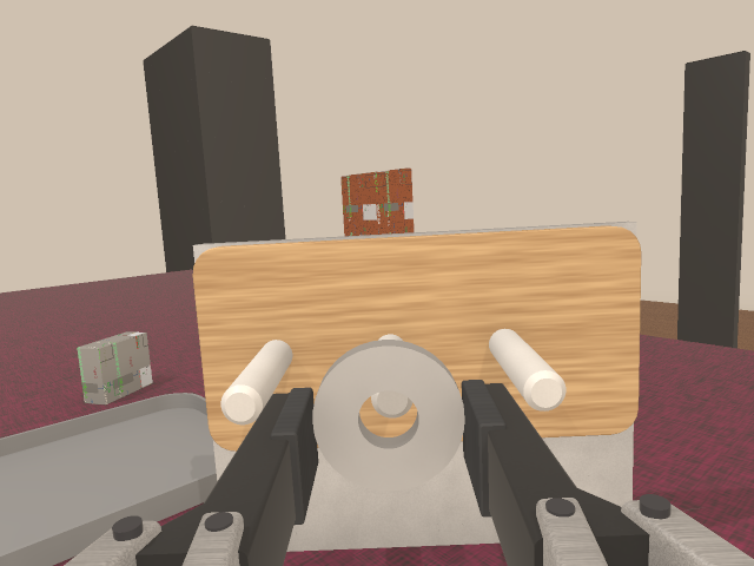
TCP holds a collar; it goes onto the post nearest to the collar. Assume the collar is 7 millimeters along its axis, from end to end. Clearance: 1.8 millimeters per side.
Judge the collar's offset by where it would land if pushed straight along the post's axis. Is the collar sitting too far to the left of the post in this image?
Yes
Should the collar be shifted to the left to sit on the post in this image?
No
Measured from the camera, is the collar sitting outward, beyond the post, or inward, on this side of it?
Inward
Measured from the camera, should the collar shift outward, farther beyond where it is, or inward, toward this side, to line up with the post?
Outward
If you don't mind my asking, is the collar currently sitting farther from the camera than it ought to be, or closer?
closer
